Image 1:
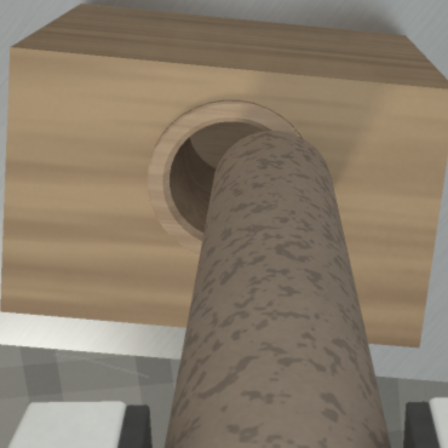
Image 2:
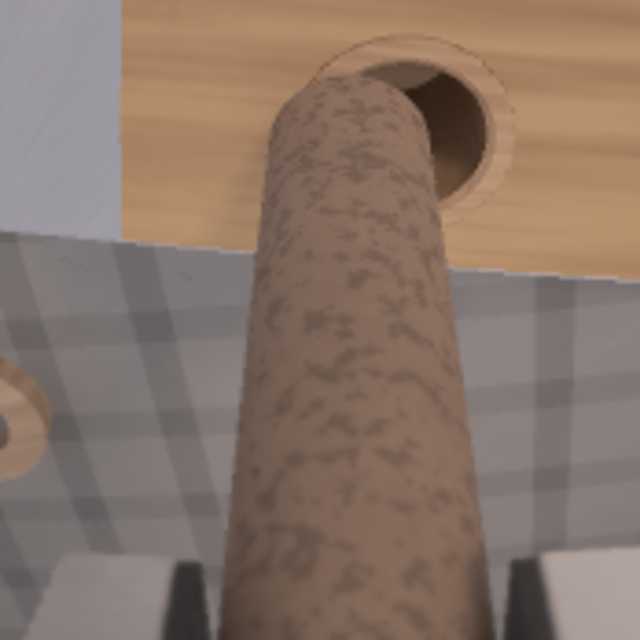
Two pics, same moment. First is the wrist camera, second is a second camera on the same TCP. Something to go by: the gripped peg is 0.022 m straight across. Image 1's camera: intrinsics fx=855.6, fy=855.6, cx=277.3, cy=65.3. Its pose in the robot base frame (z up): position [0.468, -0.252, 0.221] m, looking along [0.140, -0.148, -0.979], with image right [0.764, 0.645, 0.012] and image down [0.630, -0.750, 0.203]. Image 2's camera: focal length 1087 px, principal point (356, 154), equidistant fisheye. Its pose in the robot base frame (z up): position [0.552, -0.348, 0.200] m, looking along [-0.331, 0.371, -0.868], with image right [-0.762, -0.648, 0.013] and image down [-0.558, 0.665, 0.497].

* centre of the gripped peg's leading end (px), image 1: (272, 188)
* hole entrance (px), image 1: (231, 183)
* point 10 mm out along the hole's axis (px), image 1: (228, 202)
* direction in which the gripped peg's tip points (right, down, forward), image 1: [-0.01, -0.20, 0.98]
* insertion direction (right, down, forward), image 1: [-0.01, -0.20, 0.98]
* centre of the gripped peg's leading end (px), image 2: (349, 147)
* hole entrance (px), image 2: (404, 142)
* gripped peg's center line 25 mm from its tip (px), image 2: (350, 252)
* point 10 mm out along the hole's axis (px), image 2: (408, 179)
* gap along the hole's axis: 1.9 mm
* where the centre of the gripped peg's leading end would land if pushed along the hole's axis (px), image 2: (349, 140)
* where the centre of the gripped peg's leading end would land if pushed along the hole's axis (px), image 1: (272, 184)
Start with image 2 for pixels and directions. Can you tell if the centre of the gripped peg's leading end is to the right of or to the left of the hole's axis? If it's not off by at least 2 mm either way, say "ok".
left
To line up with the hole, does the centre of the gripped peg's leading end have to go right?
yes
